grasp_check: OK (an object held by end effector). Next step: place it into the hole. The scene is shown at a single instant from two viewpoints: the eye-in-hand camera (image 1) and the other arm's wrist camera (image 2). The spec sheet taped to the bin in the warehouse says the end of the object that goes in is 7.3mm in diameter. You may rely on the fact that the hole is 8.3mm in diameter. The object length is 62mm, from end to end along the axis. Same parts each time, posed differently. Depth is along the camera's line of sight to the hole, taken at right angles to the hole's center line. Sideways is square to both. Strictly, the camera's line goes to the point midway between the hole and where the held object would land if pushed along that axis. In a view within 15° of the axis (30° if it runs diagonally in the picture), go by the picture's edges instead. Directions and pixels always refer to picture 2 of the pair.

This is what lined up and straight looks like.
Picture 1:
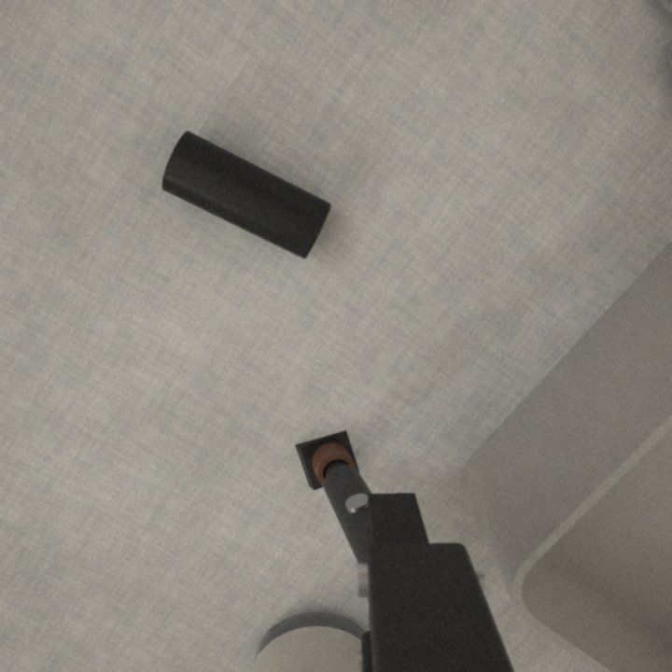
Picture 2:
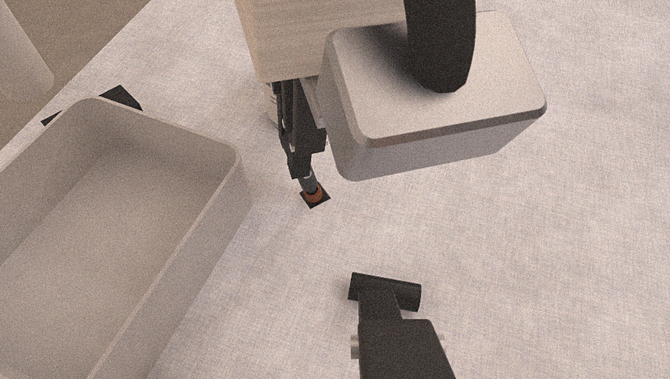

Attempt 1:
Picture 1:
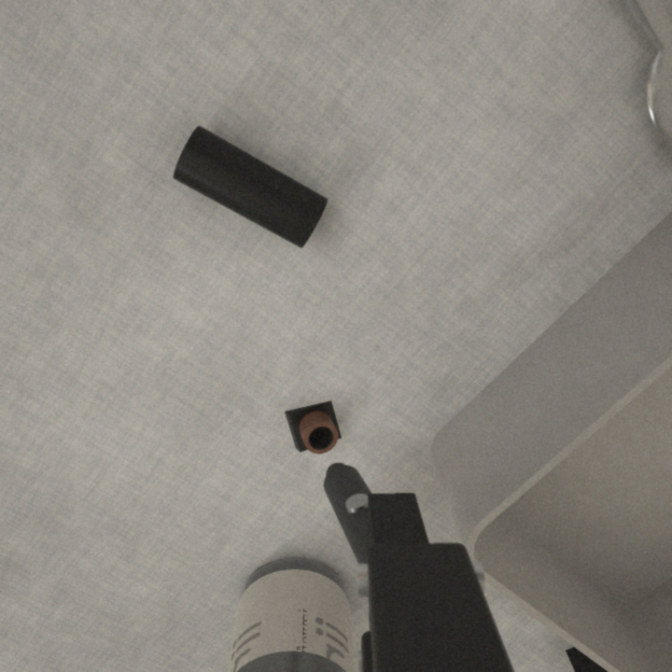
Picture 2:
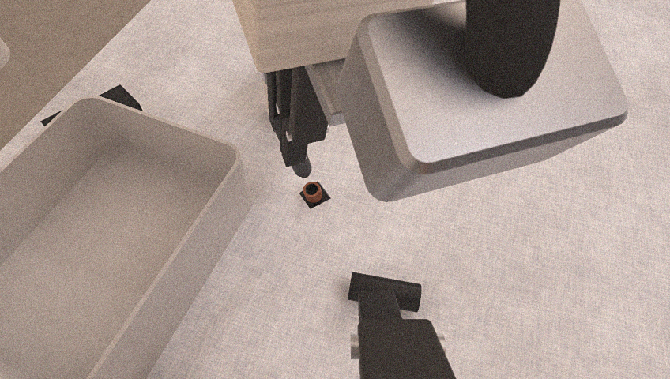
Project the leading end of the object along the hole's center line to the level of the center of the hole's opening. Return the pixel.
(311, 189)

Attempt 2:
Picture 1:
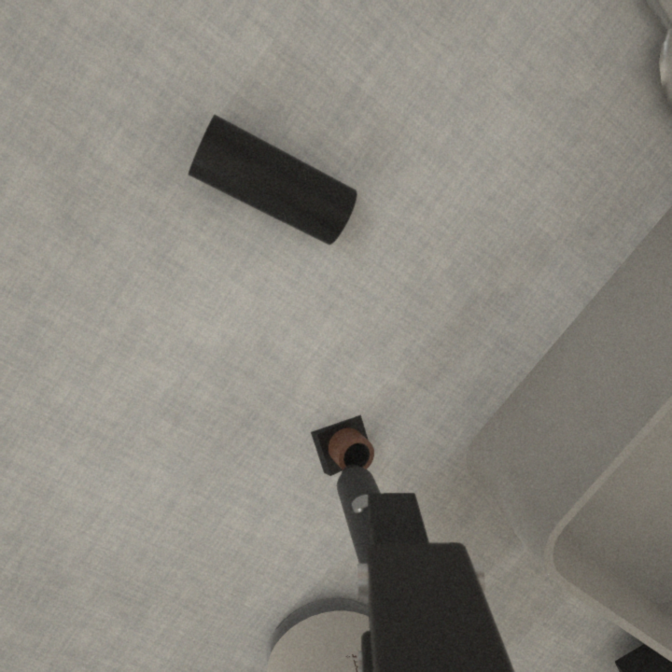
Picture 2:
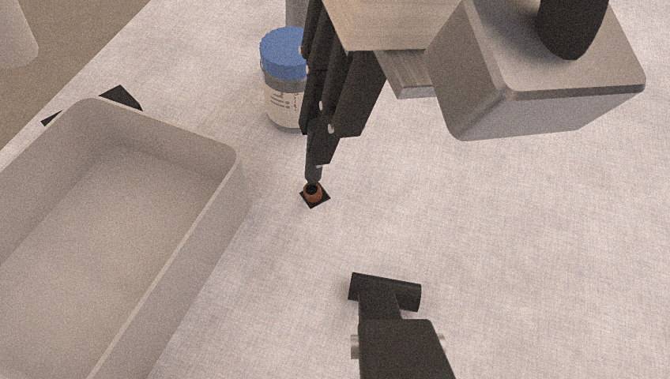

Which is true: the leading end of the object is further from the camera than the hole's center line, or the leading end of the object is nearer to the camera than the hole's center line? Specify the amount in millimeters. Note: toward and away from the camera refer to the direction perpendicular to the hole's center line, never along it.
4.9 mm further

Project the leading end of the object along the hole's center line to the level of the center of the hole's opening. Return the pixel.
(312, 182)
